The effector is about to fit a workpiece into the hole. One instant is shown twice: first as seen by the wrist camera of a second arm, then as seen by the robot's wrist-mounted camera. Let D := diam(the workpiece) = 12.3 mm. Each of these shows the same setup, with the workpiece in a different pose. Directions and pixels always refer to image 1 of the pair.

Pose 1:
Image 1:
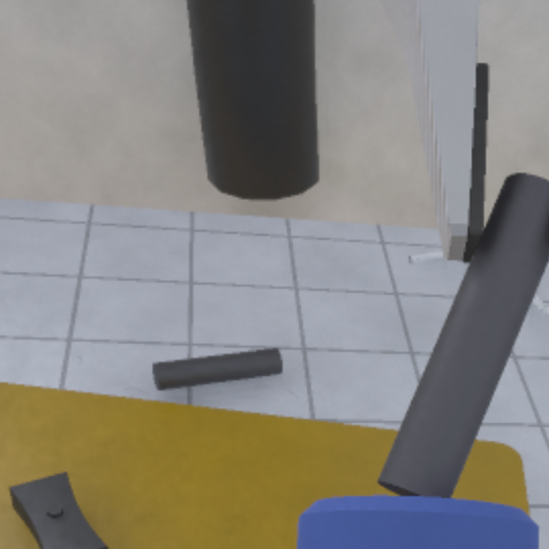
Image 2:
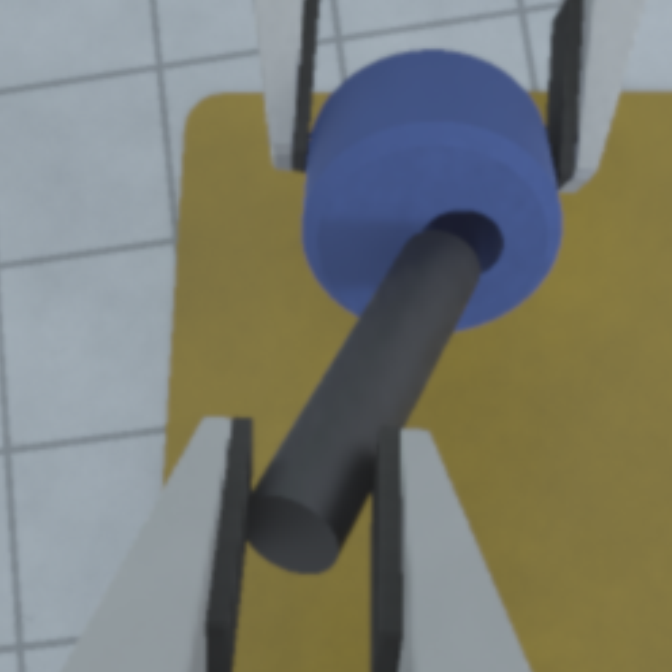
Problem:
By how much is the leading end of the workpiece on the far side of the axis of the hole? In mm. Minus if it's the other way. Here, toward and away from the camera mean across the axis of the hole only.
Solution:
2.4
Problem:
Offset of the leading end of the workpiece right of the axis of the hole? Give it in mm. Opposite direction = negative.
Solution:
2.8
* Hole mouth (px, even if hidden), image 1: [393, 507]

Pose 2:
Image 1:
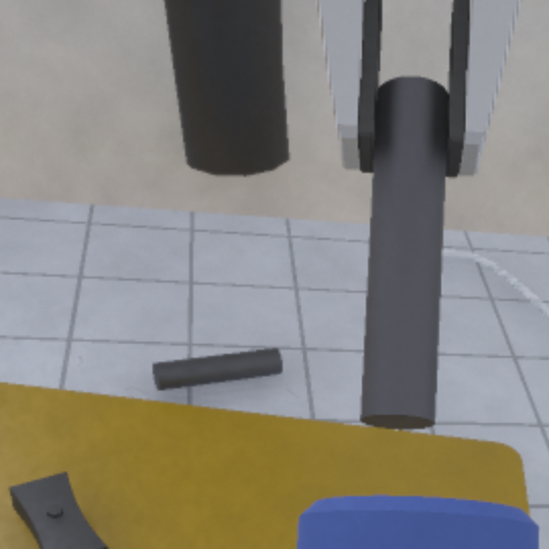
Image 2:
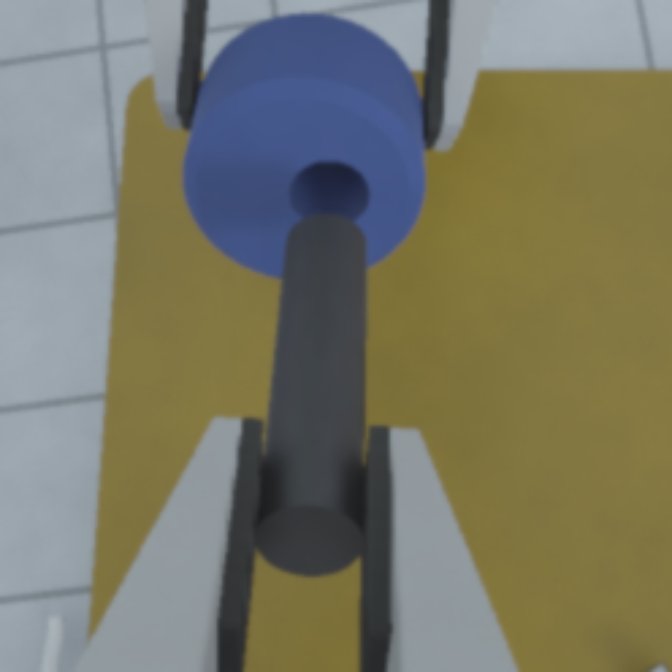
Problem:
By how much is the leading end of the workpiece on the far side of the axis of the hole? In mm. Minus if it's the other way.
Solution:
0.0
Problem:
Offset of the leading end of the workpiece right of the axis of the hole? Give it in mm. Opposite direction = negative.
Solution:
0.0
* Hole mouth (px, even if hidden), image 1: [393, 507]

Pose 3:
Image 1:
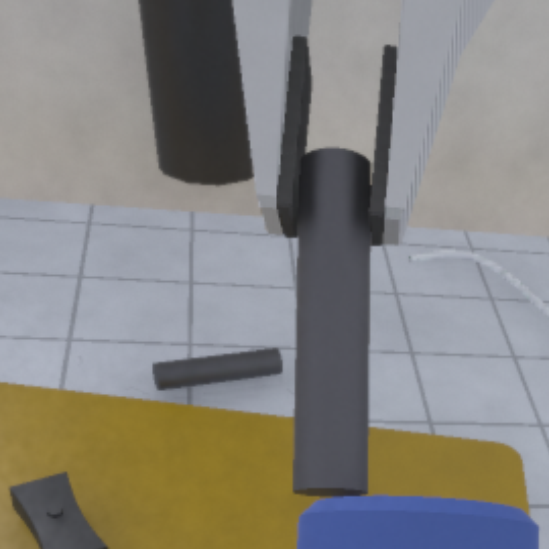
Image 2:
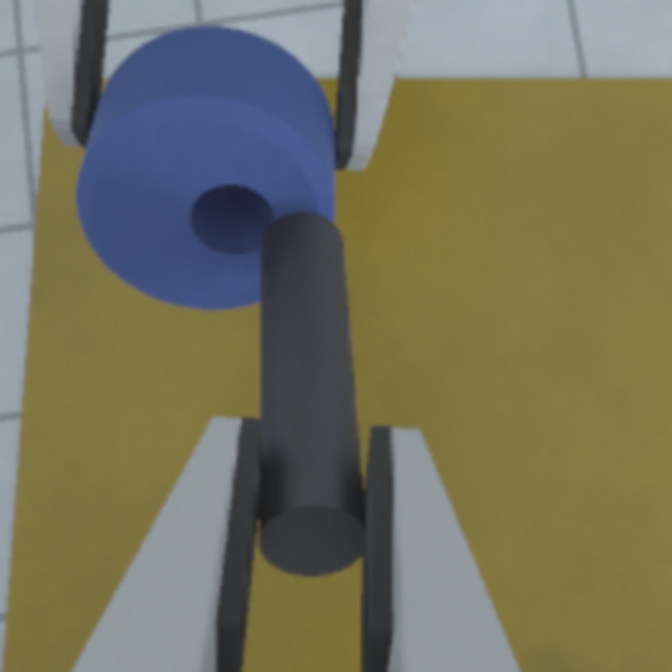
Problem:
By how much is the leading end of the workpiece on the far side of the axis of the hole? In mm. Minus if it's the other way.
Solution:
2.7
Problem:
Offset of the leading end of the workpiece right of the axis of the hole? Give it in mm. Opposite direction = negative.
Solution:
-10.4
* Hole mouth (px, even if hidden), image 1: [393, 507]

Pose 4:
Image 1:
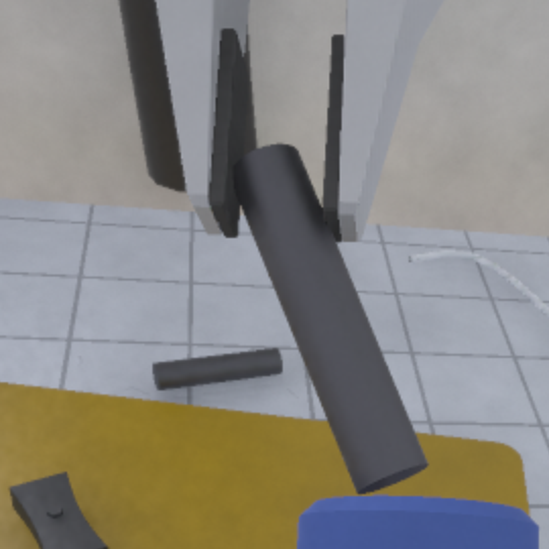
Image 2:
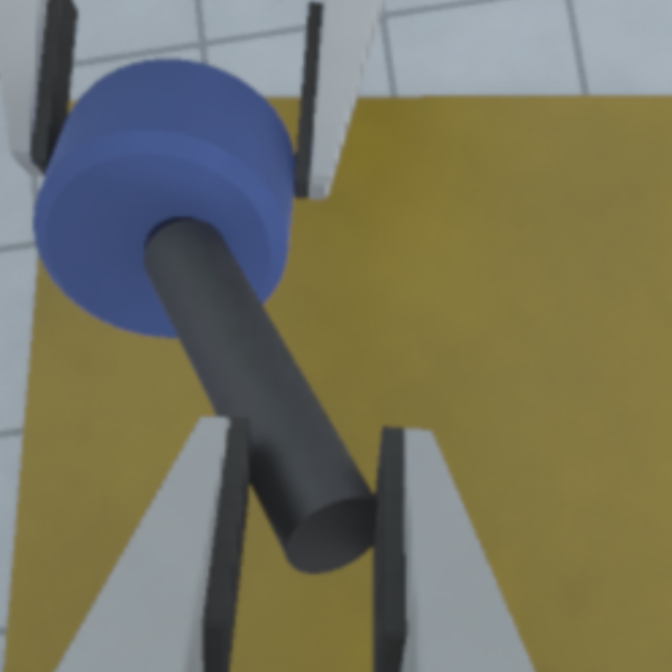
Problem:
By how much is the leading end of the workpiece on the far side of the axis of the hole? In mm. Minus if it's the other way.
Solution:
-2.6
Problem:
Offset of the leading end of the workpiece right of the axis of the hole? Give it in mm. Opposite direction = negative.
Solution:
-0.3
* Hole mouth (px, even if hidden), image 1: [393, 507]

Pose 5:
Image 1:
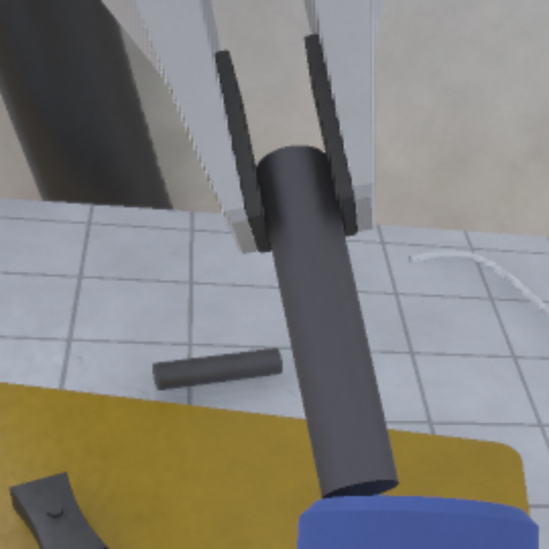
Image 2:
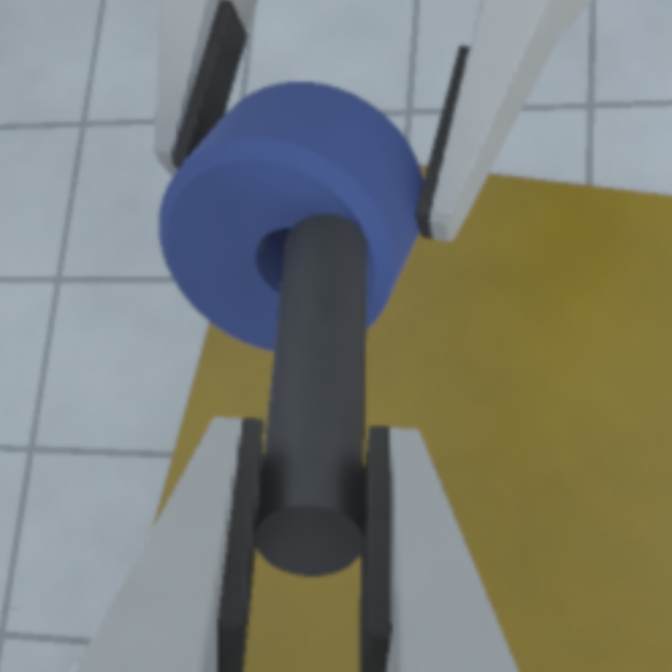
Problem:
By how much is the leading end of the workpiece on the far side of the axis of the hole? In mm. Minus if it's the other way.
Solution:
-5.2
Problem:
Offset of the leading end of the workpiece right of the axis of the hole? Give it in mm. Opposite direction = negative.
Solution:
-5.4
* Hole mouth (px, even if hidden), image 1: [393, 507]
